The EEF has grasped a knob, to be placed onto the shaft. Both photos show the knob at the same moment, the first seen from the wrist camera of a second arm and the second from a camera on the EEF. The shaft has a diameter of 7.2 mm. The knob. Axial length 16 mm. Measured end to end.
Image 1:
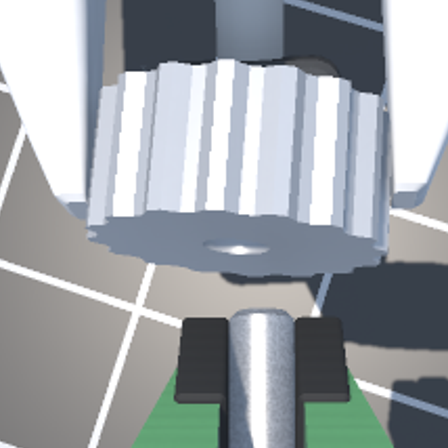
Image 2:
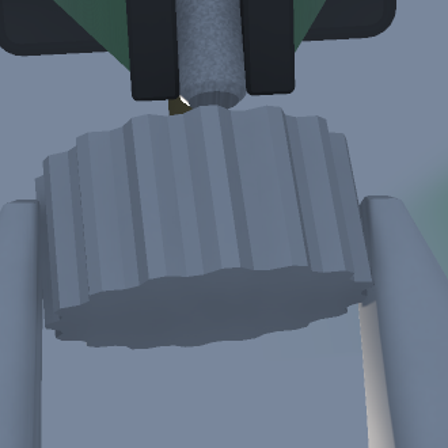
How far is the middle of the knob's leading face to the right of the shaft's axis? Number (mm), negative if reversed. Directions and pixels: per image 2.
-2.9
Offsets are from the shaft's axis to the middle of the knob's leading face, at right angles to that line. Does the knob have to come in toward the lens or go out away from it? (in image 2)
in
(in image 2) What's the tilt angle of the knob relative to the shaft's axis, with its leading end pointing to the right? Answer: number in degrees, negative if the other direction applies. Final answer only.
-4
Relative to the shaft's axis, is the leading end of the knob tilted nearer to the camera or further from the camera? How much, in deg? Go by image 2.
0°
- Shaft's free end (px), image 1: [261, 311]
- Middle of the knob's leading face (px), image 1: [236, 246]
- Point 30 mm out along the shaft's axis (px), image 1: [261, 56]
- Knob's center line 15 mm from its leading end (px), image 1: [245, 117]
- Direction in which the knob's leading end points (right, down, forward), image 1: [-0.07, 0.96, -0.27]
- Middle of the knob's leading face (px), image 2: [190, 169]
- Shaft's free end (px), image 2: [213, 101]
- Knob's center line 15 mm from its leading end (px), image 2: [208, 305]
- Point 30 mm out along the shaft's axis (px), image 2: [231, 381]
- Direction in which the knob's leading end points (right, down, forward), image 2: [-0.10, -0.91, 0.39]
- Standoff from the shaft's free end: 7.0 mm
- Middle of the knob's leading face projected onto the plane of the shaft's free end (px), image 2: [187, 110]
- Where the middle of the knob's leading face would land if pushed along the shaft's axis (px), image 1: [235, 309]
